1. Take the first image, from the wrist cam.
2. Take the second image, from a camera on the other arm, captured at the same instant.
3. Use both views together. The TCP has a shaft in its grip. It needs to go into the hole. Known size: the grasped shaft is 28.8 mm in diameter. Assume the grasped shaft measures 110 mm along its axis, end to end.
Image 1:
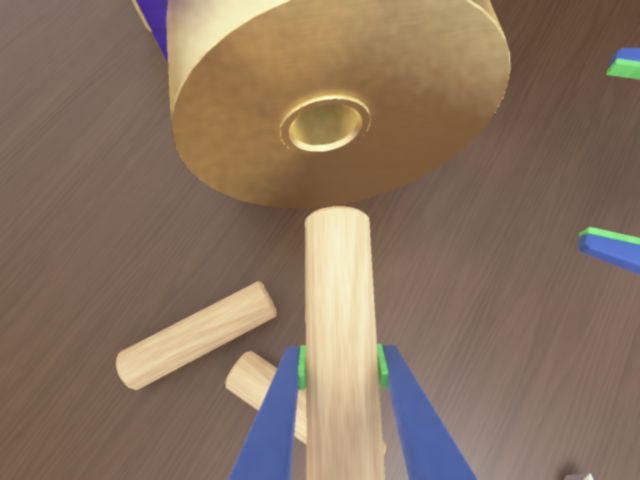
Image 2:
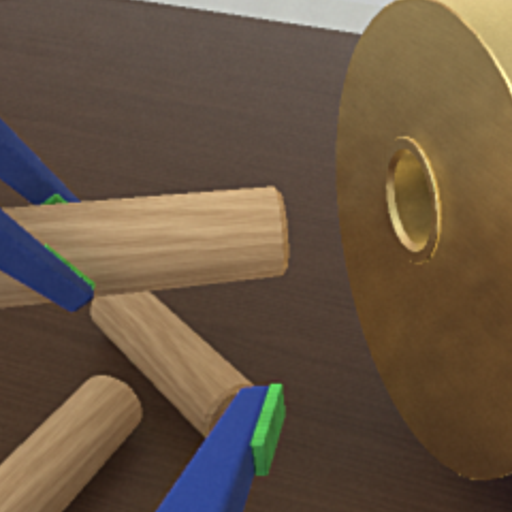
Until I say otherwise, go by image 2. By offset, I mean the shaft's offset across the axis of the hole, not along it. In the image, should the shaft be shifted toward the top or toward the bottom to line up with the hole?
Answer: Toward the top

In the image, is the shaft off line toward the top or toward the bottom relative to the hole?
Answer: Toward the bottom

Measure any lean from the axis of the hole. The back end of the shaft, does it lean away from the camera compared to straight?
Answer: Yes

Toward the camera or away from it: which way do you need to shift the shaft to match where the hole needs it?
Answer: Toward

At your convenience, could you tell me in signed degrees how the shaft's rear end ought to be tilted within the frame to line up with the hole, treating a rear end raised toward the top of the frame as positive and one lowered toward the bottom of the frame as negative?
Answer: -3°
